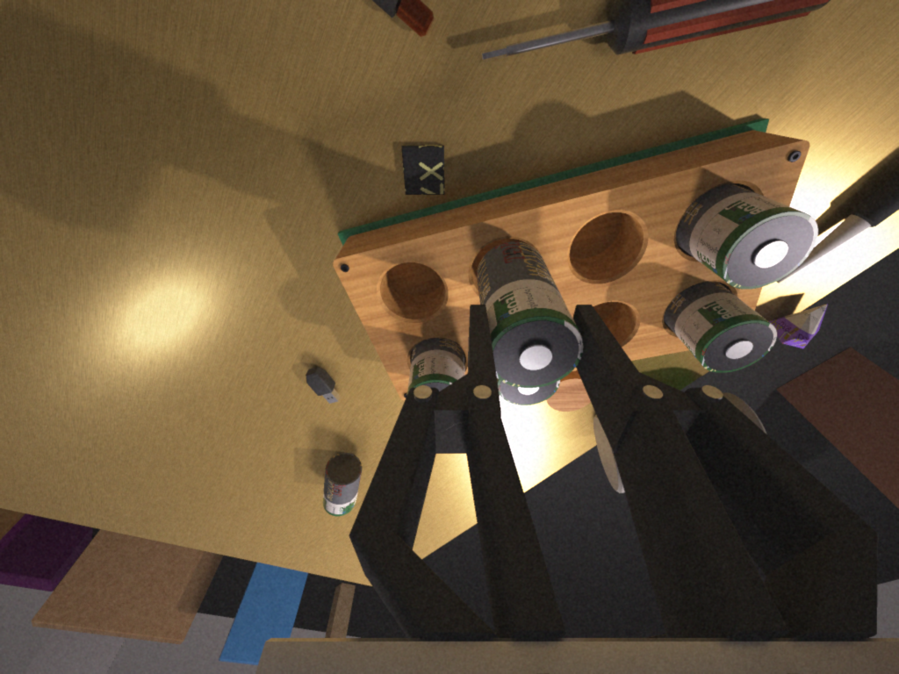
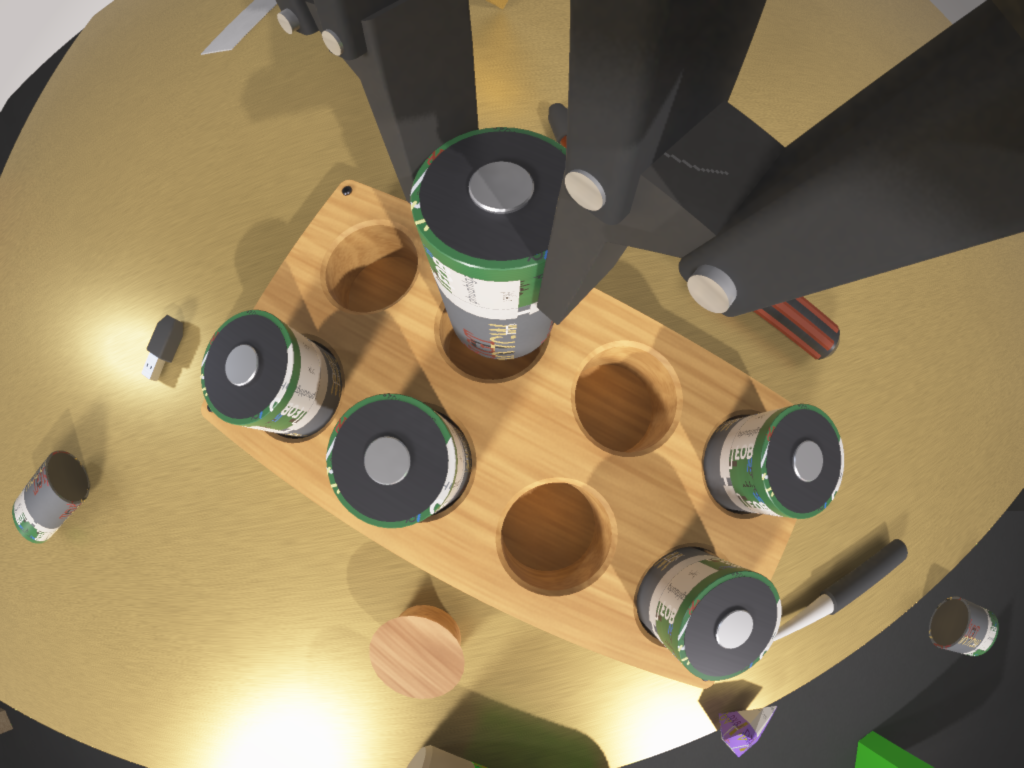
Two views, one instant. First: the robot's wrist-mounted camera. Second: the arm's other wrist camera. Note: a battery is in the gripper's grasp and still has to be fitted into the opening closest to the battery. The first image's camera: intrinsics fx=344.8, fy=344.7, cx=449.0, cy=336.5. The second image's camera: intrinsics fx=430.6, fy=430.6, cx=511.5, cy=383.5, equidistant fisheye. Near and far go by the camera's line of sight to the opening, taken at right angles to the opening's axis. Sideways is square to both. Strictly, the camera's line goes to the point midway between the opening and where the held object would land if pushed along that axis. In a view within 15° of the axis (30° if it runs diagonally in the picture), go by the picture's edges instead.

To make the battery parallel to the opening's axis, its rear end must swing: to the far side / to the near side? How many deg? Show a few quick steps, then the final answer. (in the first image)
Tip at [510, 273]
50 mm back along its center line: [529, 336]
If it were straight, that would be at [529, 336]
The difference has a component of 0.0 px to the far side
At about 2.08 px/mm, that's 0.0 / 2.08 = 0.0 mm
Its rear end leans asin(0.0 / 50) = 0° that way
Answer: 0 degrees
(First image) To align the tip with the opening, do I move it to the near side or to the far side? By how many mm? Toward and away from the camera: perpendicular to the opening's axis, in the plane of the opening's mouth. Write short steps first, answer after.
The first image: tip at [510, 273], opening at [505, 272]
The second image: tip at [502, 308], opening at [492, 325]
Let g be the gap along the axis, d the offset away from the first image's camera, and s the offset to the right in the first image
s ≈ 2.2 mm
In the first image it looks 1.2 mm out along the axis: 0.48 g + 0.88 d - 0.01 s = 1.2
In the second image it looks 5.2 mm out along the axis: 0.32 g - 0.84 d - 0.45 s = 5.2
Solving: g = 9.5 mm, d = -3.8 mm
Answer: far side, 3.8 mm
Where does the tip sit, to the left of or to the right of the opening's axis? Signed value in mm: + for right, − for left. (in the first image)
2.2
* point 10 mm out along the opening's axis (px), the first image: [508, 282]
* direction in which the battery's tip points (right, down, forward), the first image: [0.00, -0.61, 0.79]
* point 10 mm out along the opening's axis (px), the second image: [491, 315]
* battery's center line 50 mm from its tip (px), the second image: [501, 220]
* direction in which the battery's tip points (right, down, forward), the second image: [-0.02, 0.19, 0.98]
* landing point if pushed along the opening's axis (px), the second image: [502, 318]
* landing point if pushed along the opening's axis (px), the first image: [507, 265]
